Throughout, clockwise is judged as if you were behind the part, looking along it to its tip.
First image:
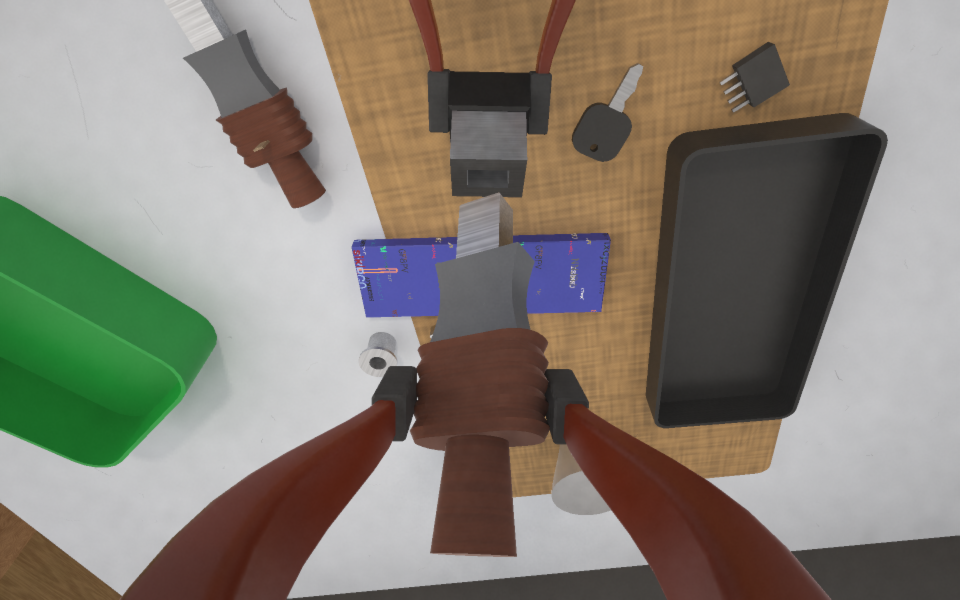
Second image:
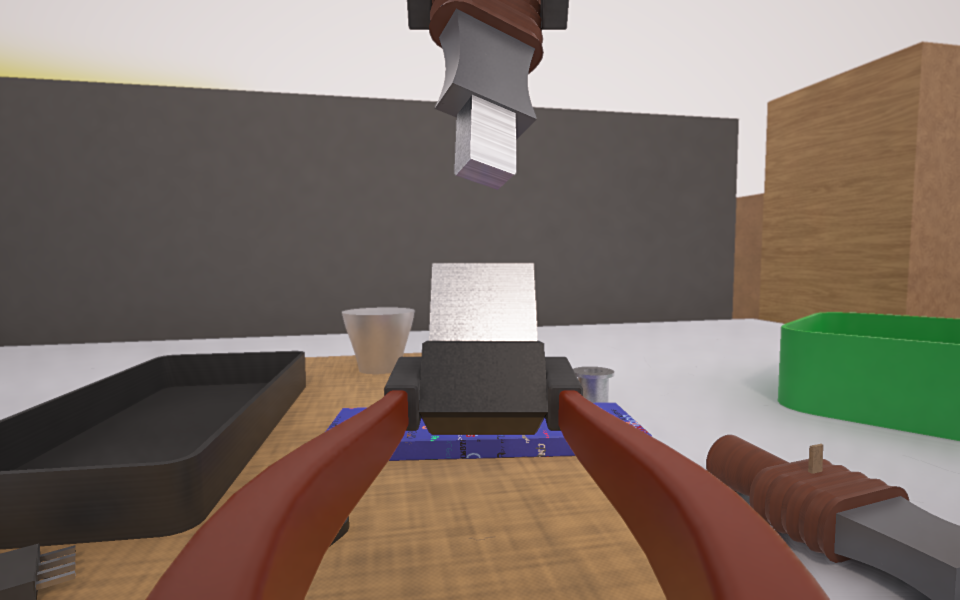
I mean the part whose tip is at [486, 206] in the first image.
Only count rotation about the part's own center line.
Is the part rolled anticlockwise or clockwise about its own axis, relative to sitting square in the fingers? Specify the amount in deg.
29.5 deg anticlockwise
